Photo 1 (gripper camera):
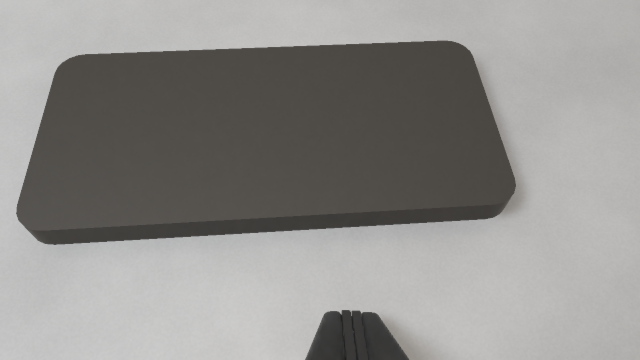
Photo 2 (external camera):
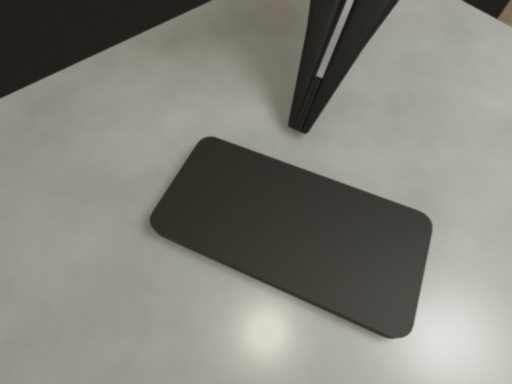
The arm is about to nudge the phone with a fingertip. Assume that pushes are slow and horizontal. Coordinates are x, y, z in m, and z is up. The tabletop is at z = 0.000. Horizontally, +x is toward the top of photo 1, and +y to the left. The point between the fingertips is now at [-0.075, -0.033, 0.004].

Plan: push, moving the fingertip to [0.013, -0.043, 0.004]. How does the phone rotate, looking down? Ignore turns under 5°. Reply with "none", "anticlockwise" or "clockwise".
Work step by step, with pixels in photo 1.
The push goes from [350, 319] to [367, 79].
In photo 1, it goes mostly up.
The center of mass is at [271, 131].
The push's line passes right of the center of mass.
Pushing up, right of the center of mass, turns it counterclockwise.
Answer: anticlockwise
